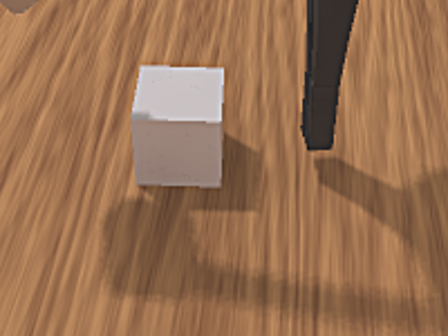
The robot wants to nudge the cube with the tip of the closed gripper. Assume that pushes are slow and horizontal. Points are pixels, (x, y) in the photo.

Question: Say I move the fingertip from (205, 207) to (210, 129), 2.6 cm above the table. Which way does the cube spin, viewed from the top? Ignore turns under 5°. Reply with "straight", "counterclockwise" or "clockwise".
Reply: counterclockwise
